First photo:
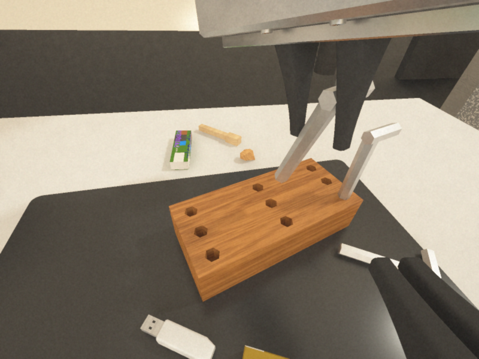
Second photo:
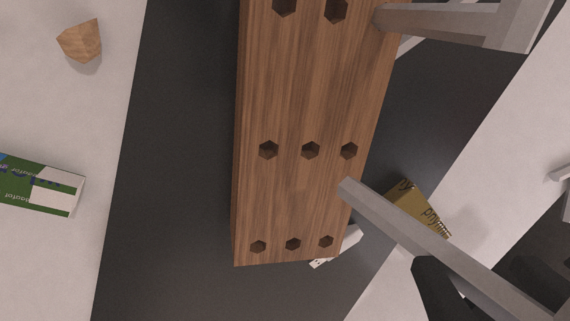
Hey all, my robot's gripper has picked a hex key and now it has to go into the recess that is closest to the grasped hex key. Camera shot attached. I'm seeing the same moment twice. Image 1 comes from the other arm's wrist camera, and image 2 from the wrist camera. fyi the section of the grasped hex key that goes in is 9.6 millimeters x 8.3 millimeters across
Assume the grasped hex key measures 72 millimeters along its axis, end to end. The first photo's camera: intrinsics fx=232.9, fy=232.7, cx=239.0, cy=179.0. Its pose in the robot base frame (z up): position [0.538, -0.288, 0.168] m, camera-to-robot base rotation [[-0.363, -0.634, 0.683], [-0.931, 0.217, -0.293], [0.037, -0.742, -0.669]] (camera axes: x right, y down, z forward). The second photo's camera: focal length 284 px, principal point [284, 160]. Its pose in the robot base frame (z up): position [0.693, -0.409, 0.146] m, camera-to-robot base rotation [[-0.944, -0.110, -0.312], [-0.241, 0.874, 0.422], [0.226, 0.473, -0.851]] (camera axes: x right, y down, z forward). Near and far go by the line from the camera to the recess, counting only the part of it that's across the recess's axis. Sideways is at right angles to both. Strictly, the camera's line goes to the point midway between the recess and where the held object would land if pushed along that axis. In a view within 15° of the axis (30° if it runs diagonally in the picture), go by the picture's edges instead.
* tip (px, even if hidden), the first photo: [280, 177]
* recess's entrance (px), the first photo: [271, 203]
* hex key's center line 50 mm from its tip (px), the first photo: [315, 126]
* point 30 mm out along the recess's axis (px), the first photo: [276, 174]
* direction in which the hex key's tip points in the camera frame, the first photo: [-0.20, 0.51, 0.83]
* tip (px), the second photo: [344, 185]
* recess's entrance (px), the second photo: [310, 150]
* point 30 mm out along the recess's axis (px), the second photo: [334, 186]
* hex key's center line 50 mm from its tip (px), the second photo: [481, 285]
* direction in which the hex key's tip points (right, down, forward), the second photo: [-0.53, -0.43, 0.73]
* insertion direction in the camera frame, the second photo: [-0.23, -0.47, 0.85]
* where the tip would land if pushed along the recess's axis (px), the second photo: [318, 150]
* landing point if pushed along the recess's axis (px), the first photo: [274, 206]

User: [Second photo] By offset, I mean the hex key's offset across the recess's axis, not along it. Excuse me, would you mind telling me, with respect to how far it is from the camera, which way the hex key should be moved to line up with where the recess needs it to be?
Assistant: Nearer the camera

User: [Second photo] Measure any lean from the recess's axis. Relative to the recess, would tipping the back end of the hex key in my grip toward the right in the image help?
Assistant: No

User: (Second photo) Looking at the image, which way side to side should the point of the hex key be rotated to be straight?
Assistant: Right

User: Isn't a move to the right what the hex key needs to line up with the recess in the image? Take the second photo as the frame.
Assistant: No

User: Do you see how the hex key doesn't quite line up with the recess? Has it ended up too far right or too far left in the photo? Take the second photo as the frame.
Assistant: It's ended up too far right.

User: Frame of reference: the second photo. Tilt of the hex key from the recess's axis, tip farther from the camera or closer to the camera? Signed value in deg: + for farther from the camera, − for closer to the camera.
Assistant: -12

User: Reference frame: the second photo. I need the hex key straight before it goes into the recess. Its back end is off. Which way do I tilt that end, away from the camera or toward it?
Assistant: Toward the camera.
